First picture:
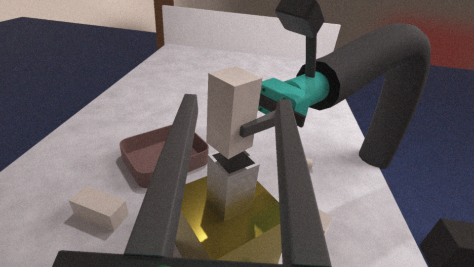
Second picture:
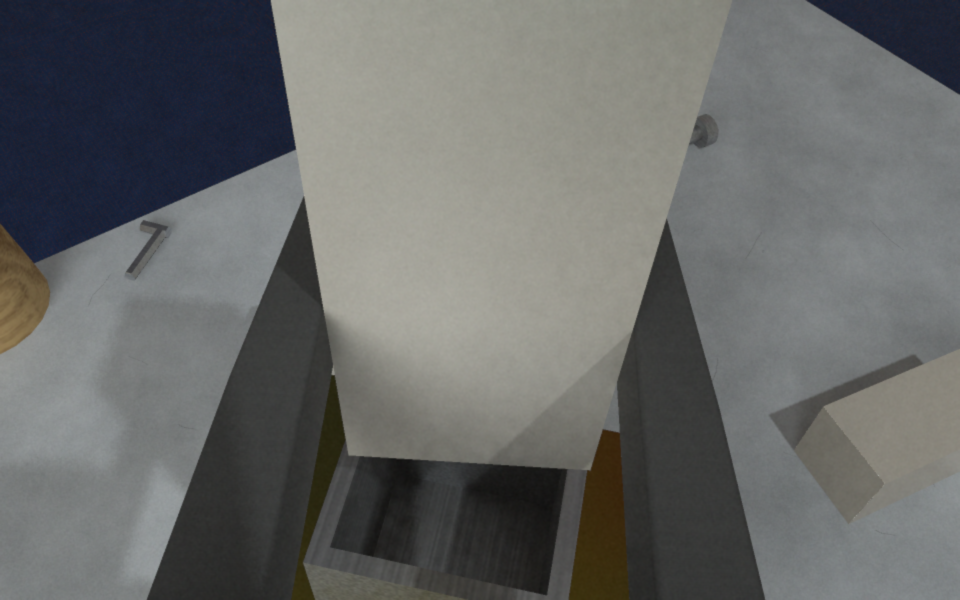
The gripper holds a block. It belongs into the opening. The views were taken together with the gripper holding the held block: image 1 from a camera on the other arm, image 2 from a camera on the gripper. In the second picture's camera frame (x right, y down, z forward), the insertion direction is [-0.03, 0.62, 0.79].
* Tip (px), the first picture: x=229, y=144
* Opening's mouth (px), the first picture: x=233, y=159
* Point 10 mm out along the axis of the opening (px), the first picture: x=234, y=153
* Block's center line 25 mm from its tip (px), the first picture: x=230, y=127
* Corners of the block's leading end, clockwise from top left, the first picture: x=206, y=142, x=230, y=131, x=252, y=146, x=228, y=159
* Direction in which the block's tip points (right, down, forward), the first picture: [-0.08, 0.83, 0.55]
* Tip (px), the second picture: x=475, y=362
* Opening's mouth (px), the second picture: x=461, y=472
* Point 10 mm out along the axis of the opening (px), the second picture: x=462, y=447
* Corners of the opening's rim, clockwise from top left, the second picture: x=389, y=368, x=577, y=405, x=547, y=595, x=329, y=547
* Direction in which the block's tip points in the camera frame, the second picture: [-0.03, 0.62, 0.79]
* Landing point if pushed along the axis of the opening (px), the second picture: x=471, y=435
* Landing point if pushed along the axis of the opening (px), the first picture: x=227, y=161

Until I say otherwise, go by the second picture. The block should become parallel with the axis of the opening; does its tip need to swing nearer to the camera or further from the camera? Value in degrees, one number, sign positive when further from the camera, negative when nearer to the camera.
0

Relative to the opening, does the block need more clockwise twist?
Yes.

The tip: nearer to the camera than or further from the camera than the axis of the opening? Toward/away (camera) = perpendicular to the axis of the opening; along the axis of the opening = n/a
Further

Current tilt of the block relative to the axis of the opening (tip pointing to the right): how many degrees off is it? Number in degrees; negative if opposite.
0
